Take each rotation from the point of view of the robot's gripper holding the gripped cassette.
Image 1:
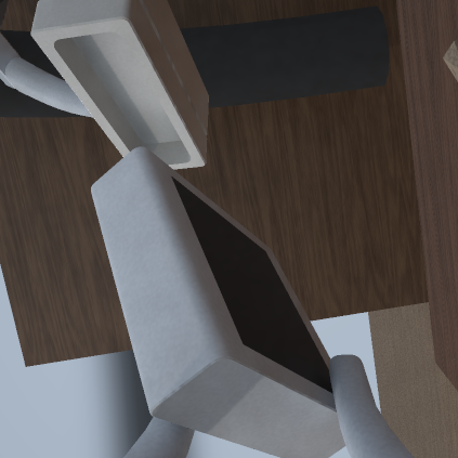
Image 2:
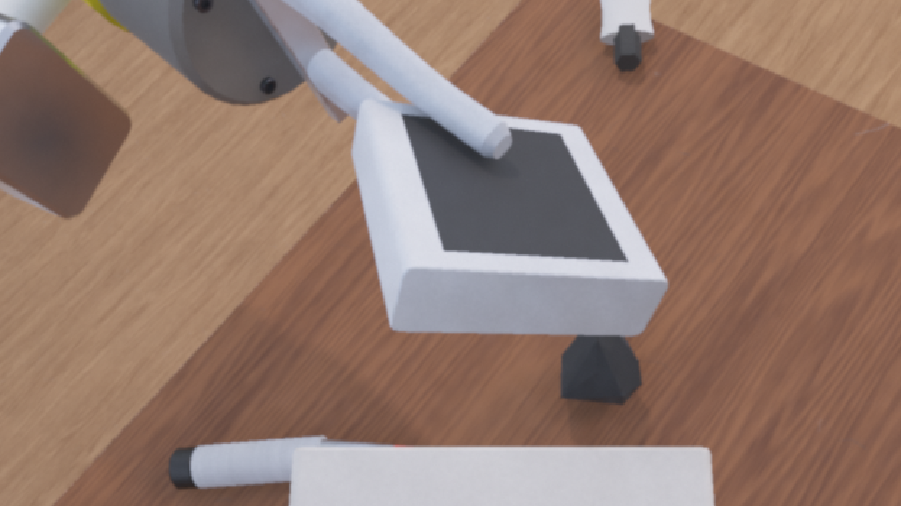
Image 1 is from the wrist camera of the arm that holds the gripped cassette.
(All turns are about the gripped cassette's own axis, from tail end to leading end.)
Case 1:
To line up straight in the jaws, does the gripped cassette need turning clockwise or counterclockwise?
clockwise
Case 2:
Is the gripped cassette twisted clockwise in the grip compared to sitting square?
no
